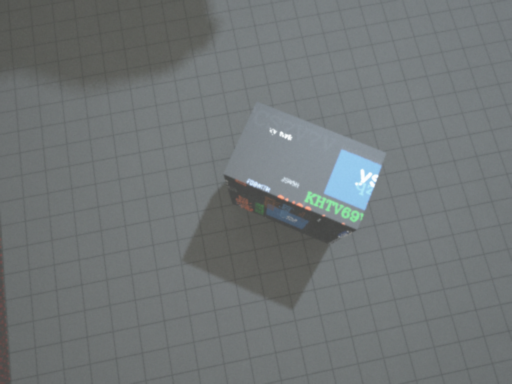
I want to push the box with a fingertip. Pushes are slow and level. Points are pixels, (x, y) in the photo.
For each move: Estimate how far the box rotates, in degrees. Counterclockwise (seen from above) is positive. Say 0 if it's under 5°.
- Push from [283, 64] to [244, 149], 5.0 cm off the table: 25
